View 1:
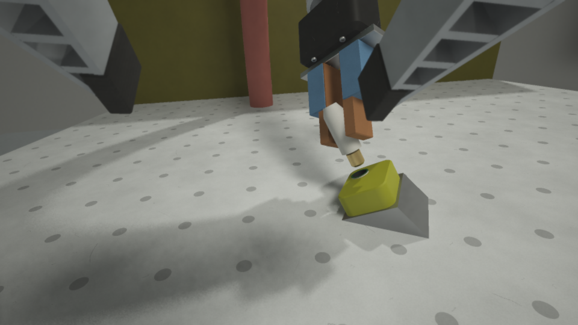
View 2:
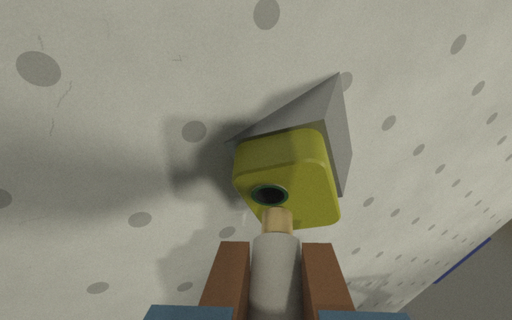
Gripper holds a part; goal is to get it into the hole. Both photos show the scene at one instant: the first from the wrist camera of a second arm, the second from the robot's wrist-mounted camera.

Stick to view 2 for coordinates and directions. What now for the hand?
Move the part 0.0032 m left. Then slide it straight in.
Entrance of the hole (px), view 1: (359, 173)
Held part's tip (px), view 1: (358, 164)
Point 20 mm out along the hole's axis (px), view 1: (349, 153)
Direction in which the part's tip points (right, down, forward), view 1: [0.47, 0.87, 0.13]
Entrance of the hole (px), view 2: (269, 196)
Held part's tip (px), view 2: (277, 211)
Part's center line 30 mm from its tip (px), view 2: (275, 288)
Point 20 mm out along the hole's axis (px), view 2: (269, 240)
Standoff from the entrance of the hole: 0.0077 m
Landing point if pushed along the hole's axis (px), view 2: (277, 195)
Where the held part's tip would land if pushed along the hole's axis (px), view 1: (362, 172)
